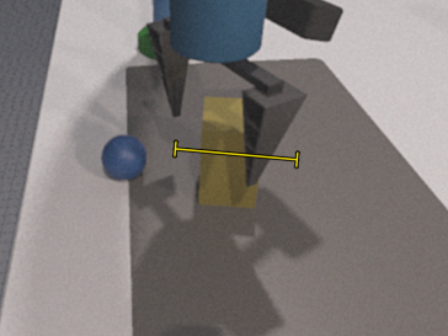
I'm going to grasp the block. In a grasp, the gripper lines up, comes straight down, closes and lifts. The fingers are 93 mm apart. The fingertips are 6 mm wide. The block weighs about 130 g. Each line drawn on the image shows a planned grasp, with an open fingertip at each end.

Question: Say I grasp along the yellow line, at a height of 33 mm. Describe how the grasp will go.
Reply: It's held firmly, and lifts cleanly.
